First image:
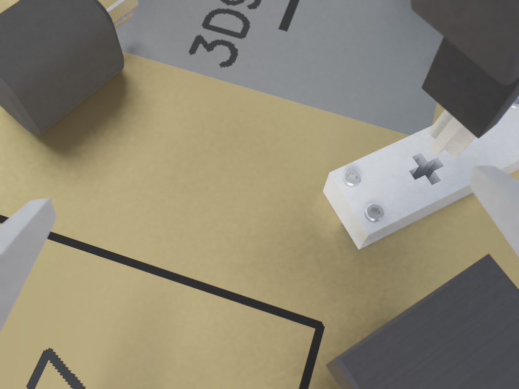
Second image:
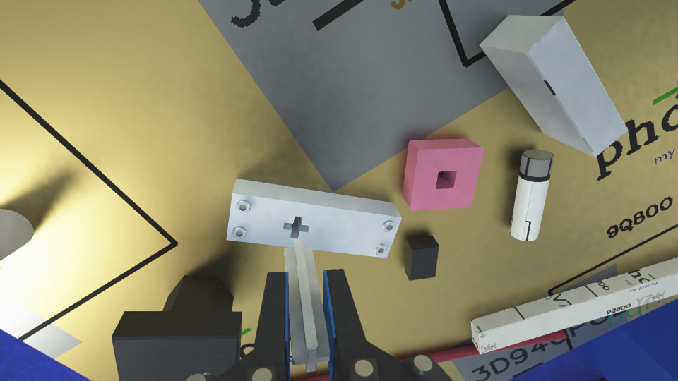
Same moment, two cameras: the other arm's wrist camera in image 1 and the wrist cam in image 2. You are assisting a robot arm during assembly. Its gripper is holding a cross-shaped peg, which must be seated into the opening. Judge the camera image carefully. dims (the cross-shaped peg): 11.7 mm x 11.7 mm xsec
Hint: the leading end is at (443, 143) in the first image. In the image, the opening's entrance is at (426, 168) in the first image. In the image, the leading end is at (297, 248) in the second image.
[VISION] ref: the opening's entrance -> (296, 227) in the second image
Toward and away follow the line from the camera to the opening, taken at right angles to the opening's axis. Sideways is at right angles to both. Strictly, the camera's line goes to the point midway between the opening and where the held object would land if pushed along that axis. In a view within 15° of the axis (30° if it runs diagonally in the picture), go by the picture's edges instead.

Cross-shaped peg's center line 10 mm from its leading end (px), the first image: (457, 127)
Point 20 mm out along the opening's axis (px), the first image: (447, 139)
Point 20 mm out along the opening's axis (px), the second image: (298, 253)
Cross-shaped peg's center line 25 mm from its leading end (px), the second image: (303, 291)
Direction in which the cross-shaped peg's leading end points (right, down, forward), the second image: [-0.18, -0.49, 0.85]
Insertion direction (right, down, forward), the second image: [-0.15, -0.46, 0.88]
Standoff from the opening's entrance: 17.0 mm
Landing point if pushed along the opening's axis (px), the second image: (296, 227)
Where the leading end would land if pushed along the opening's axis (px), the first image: (426, 168)
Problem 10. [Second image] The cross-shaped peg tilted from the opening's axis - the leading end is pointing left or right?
Left
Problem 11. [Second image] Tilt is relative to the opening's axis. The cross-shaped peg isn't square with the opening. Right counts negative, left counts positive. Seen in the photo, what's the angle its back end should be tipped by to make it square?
2.0°
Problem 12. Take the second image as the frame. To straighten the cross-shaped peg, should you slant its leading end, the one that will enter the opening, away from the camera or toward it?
away
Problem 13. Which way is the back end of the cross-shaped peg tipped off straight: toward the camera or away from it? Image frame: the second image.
The back end is tipped away from the camera.
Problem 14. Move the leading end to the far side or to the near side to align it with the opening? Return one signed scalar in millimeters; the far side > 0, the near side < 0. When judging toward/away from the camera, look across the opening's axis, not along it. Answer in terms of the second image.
0.1
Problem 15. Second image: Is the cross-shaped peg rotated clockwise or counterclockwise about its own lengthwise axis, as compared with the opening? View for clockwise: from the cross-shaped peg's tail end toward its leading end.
Counterclockwise
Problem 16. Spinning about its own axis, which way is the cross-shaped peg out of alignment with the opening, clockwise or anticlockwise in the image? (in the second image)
It's out anticlockwise.
